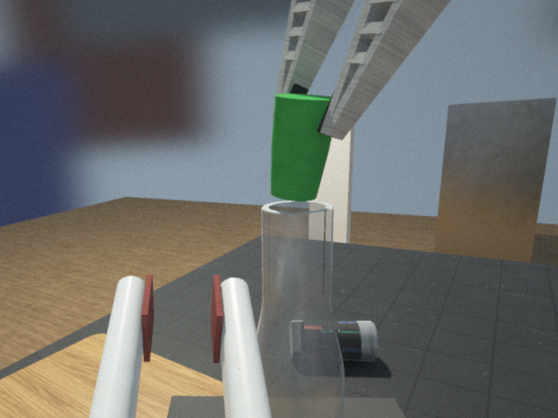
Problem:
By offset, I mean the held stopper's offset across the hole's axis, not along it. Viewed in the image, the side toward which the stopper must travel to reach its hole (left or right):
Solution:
Right

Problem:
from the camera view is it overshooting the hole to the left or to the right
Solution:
to the left

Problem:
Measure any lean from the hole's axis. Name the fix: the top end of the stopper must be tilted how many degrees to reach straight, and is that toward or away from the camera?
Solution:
7 degrees away from the camera

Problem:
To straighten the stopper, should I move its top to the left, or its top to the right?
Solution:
Top to the left
